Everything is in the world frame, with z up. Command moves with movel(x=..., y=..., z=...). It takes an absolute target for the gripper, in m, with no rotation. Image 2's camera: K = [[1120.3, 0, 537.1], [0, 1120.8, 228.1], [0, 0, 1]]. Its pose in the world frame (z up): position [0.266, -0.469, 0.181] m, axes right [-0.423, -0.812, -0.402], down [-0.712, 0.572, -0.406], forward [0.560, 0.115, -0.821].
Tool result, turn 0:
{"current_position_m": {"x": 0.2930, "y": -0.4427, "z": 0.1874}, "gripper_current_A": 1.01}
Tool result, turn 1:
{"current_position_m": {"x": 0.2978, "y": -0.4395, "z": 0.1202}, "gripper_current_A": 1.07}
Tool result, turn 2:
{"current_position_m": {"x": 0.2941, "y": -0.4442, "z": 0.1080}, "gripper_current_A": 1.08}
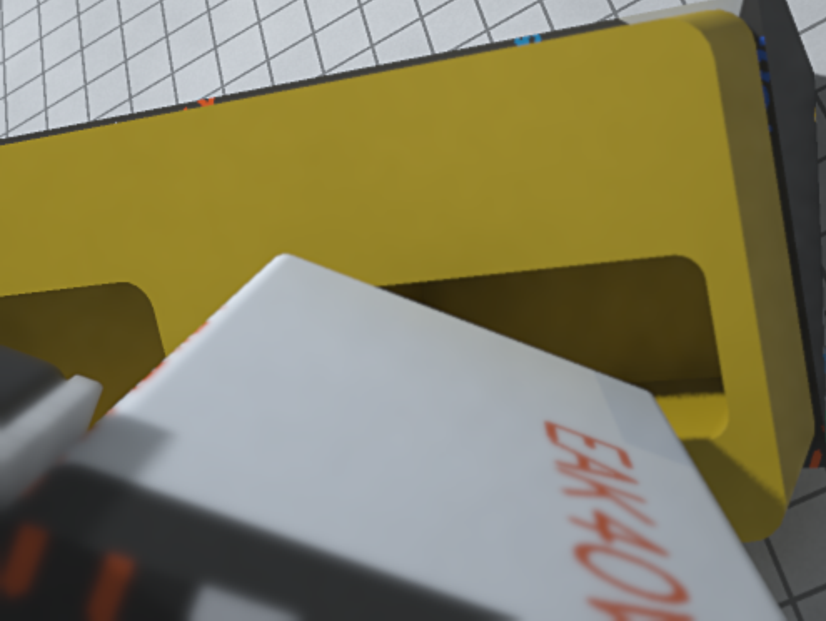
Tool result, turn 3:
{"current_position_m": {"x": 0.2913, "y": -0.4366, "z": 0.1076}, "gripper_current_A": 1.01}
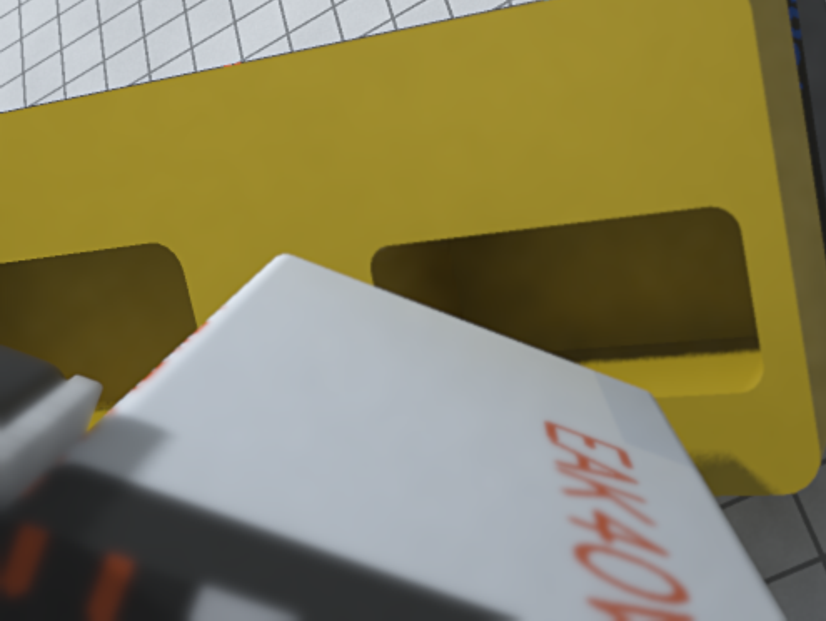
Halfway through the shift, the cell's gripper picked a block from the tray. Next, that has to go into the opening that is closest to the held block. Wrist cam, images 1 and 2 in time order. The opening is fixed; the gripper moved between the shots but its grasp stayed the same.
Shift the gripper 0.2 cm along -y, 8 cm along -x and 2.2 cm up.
movel(x=0.2113, y=-0.4386, z=0.1296)
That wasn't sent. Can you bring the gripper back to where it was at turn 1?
movel(x=0.2978, y=-0.4395, z=0.1202)
